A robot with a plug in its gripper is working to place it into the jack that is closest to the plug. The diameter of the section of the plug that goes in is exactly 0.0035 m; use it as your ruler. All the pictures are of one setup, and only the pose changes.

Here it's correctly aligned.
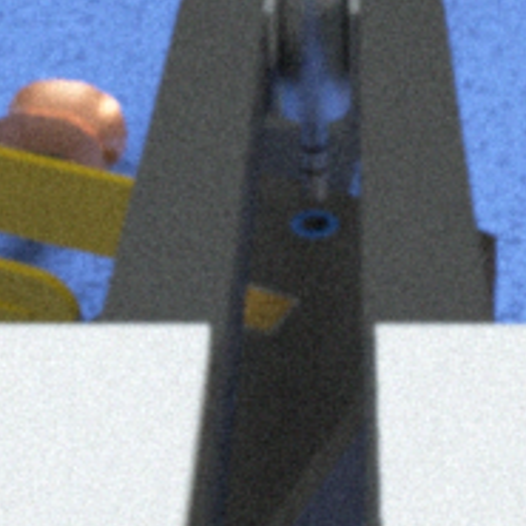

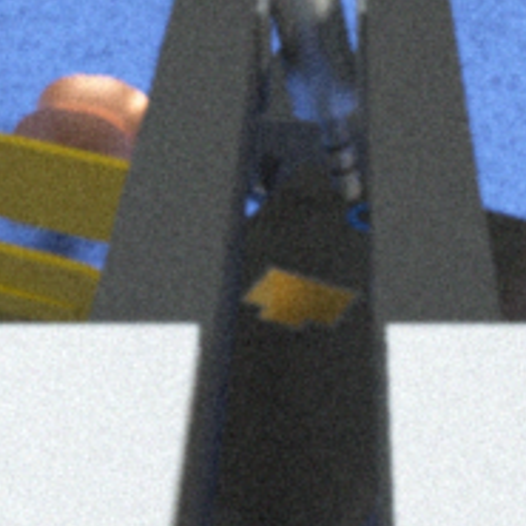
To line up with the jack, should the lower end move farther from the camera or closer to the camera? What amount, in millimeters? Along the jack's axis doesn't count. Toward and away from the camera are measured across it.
0.0 mm
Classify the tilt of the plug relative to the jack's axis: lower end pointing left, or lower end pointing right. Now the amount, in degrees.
Right, 12°
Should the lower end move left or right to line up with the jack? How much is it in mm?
Right, 3.0 mm

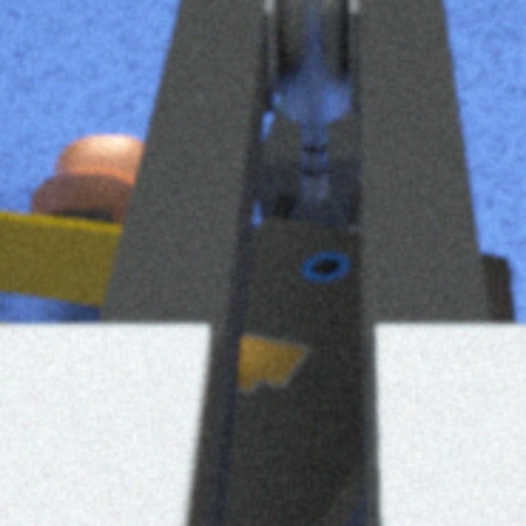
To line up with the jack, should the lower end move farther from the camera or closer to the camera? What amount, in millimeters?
Closer, 1.3 mm
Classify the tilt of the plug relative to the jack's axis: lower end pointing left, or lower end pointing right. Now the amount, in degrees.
Left, 7°
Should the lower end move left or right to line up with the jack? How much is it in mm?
Right, 0.1 mm

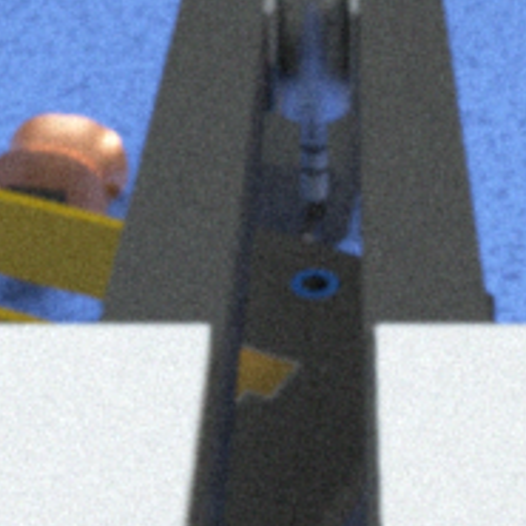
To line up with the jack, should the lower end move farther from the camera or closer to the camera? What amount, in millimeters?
Closer, 0.2 mm
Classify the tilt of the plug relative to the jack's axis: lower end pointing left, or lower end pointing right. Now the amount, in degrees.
0°
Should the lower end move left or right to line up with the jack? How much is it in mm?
0.0 mm

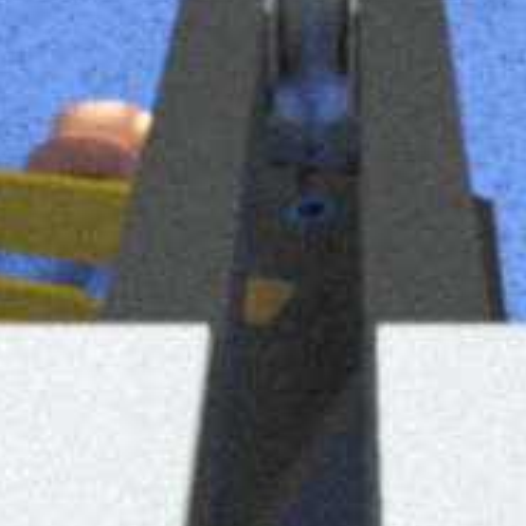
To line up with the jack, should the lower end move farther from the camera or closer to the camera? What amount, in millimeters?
Farther, 1.0 mm
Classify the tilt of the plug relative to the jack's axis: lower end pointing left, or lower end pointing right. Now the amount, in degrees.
Left, 10°

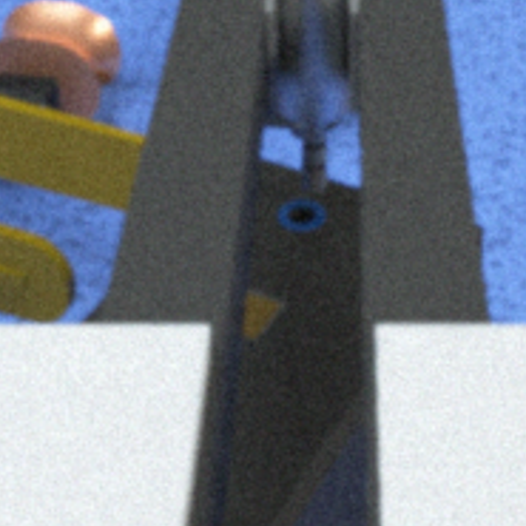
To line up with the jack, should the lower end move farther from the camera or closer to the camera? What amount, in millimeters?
Closer, 1.6 mm
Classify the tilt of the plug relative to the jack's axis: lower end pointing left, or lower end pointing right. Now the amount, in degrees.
0°
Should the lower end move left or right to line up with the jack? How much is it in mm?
Left, 1.9 mm

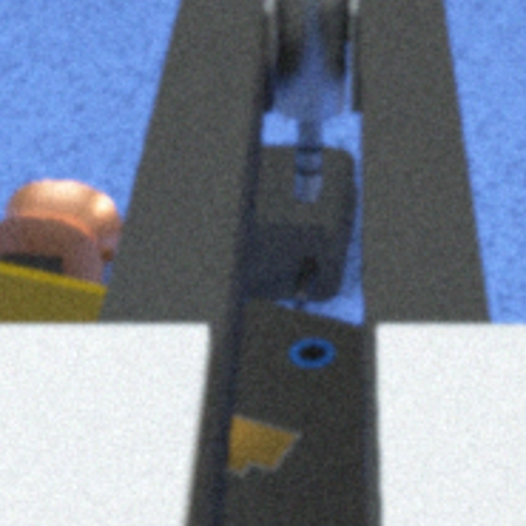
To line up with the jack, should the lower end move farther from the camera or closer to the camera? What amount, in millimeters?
Farther, 3.9 mm
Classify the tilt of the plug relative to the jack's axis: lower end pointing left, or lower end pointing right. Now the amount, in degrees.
Left, 4°
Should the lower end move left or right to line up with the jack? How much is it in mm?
Left, 0.1 mm
